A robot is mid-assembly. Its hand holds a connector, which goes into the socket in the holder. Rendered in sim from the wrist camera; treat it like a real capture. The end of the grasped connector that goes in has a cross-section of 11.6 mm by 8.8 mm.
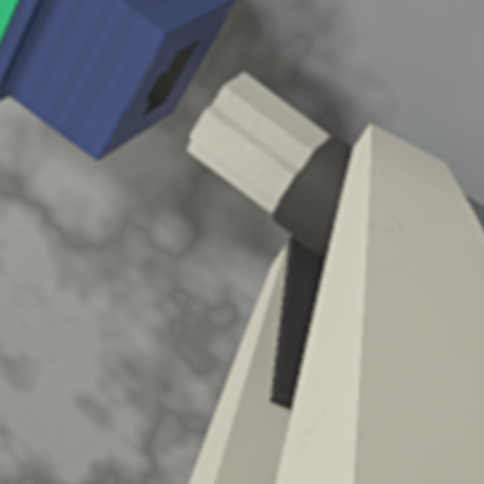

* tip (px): (214, 110)
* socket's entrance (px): (170, 78)
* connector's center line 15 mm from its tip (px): (301, 175)
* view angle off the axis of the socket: 76°
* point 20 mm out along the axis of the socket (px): (286, 164)

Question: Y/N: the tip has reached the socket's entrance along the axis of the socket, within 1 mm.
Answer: no
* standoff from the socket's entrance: 7.5 mm
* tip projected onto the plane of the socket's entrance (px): (171, 77)
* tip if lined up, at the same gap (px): (214, 110)
